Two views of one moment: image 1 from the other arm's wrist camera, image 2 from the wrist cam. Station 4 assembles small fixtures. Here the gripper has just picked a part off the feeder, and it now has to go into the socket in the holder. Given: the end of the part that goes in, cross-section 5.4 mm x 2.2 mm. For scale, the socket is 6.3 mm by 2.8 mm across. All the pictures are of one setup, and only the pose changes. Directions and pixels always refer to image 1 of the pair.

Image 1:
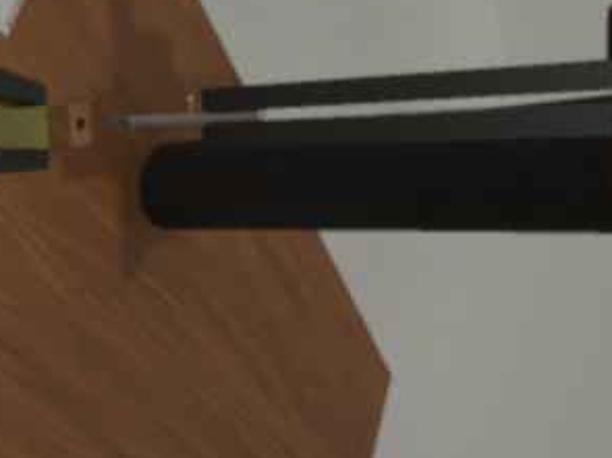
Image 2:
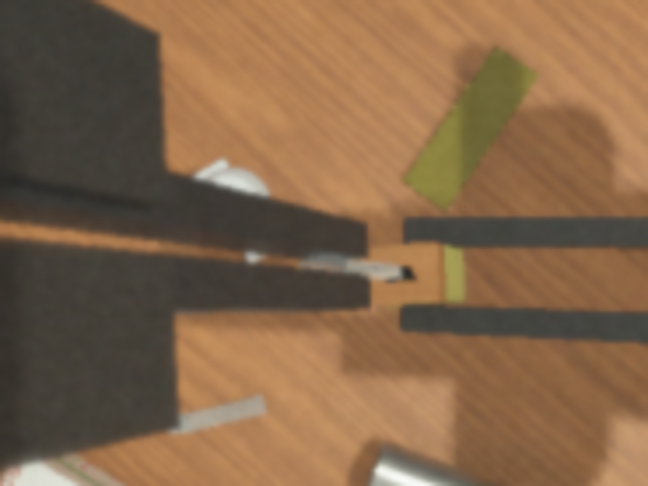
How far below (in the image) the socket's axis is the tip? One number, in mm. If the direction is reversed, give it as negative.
0.0
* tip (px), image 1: x=112, y=123
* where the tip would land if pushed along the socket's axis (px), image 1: x=80, y=124
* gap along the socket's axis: 8.7 mm

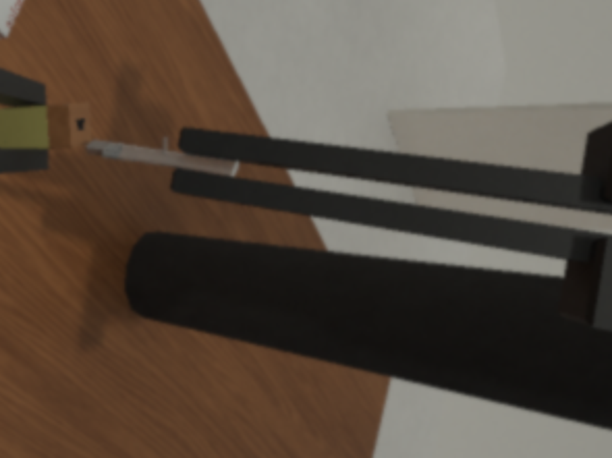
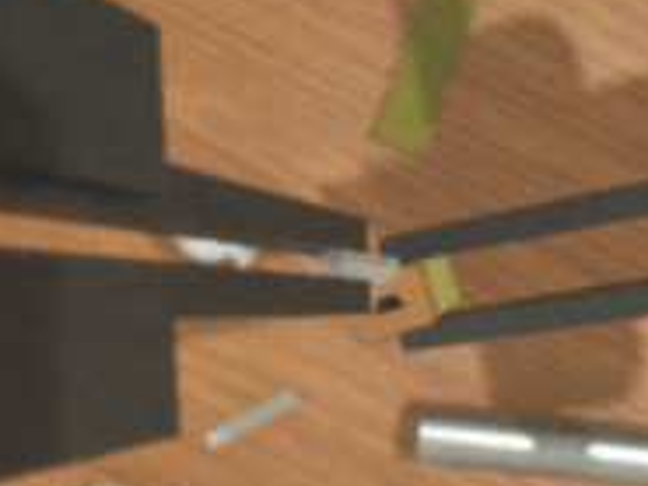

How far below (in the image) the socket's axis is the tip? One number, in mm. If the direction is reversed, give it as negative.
6.0
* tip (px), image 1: x=89, y=147
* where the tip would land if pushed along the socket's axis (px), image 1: x=77, y=147
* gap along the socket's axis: 3.2 mm

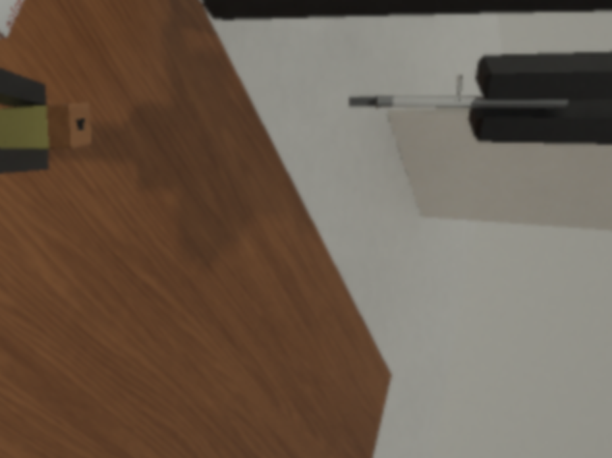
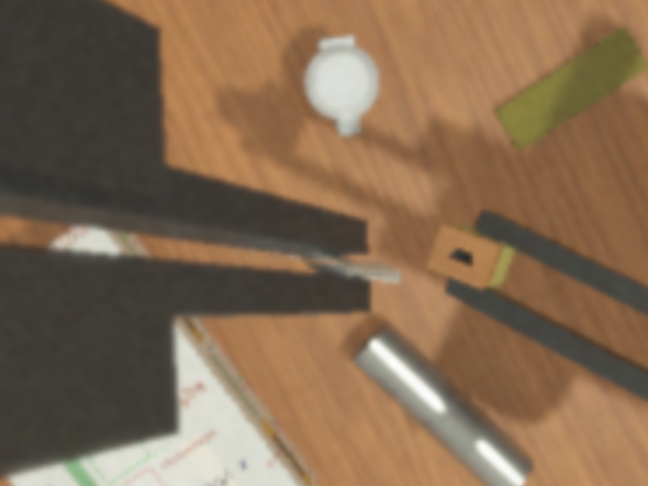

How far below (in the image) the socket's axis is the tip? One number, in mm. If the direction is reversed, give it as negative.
-2.0
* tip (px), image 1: x=349, y=101
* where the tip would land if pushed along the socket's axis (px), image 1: x=79, y=117
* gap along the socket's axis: 62.9 mm

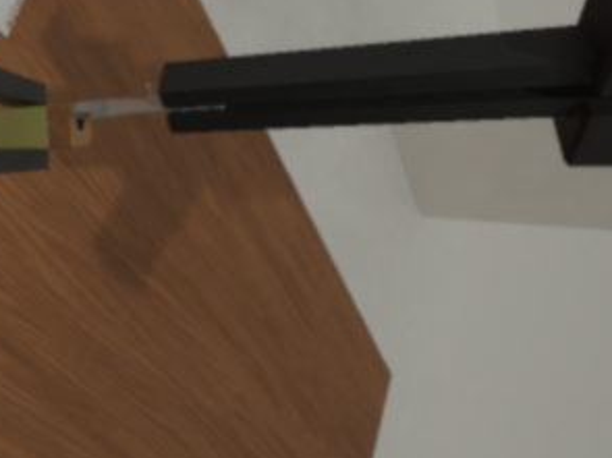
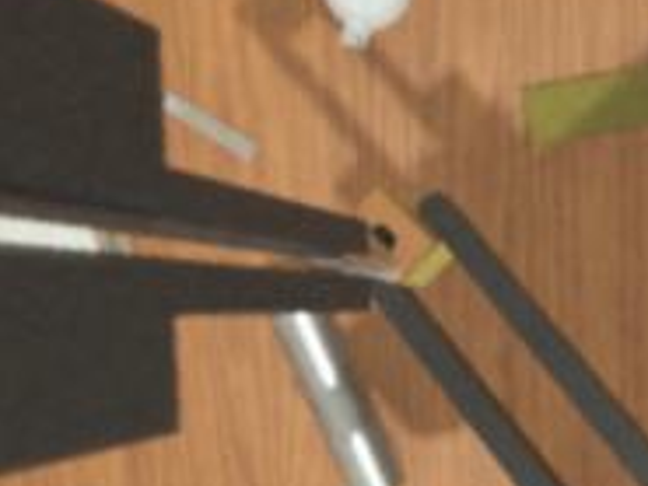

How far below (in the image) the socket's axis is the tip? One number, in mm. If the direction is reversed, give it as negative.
-3.5
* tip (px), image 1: x=75, y=111
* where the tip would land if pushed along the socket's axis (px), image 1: x=72, y=111
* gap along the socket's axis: 0.8 mm

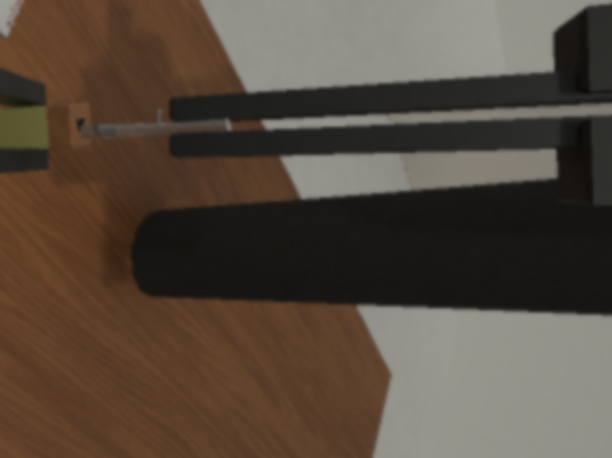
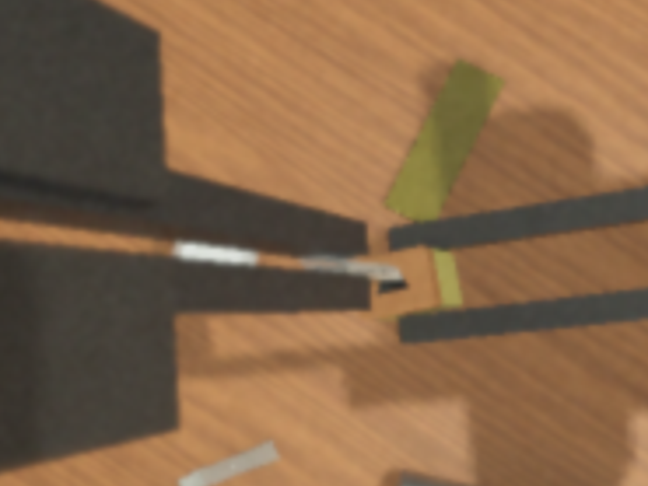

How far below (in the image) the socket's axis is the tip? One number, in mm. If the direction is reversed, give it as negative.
2.1
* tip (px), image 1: x=83, y=132
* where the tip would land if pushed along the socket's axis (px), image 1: x=81, y=132
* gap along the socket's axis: 0.8 mm

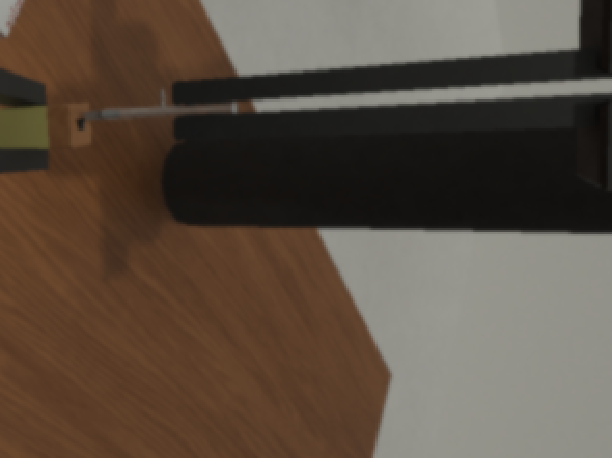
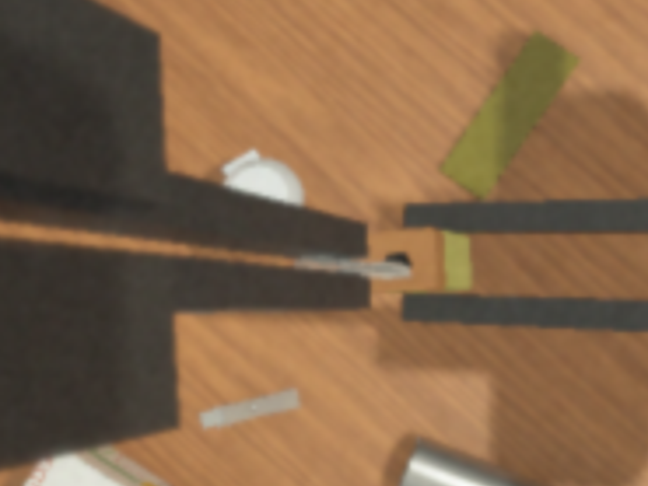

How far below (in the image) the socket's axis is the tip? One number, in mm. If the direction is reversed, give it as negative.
-2.1
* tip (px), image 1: x=86, y=116
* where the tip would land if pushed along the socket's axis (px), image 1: x=78, y=116
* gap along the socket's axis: 2.3 mm
